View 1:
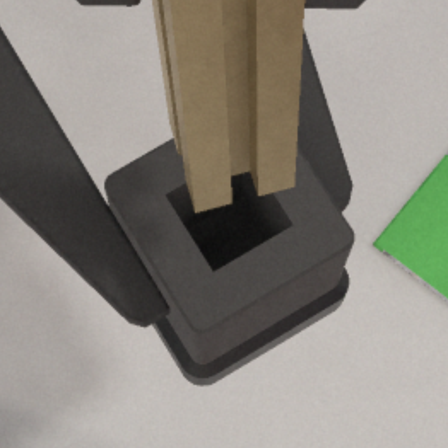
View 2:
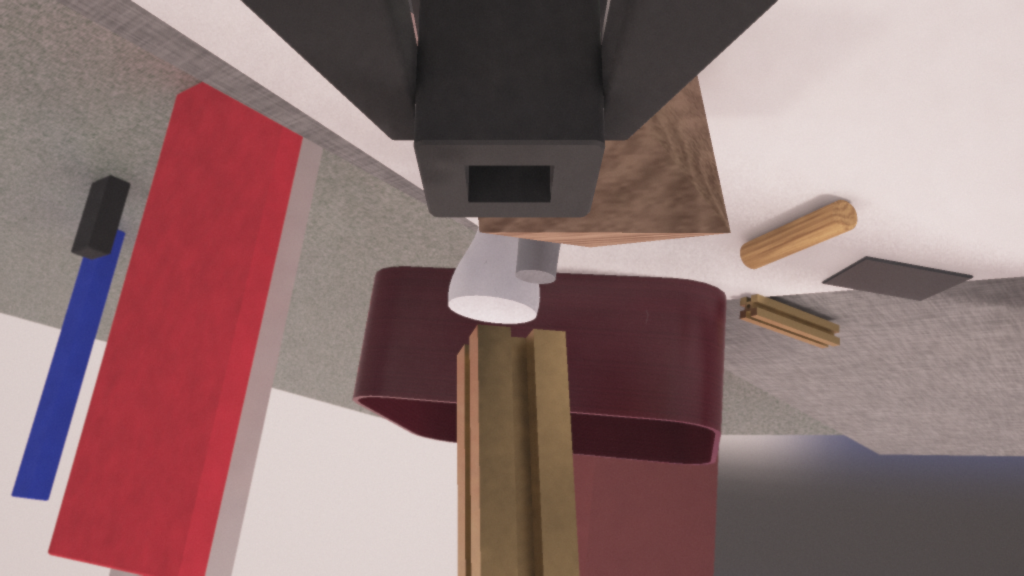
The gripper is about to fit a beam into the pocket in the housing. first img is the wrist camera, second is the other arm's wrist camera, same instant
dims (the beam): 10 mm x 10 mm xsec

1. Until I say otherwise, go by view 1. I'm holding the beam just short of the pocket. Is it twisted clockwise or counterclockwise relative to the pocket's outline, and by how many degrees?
Clockwise, 16 degrees.
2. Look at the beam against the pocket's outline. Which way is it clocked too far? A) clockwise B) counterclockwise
A
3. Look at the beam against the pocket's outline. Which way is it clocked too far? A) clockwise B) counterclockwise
A
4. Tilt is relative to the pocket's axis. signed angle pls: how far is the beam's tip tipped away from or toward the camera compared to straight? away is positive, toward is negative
-6°
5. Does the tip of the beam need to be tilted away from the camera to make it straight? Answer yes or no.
yes
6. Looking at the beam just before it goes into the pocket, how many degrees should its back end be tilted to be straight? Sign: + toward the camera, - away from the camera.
+6°
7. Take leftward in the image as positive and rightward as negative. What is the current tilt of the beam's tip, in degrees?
-2°
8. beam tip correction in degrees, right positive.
-2
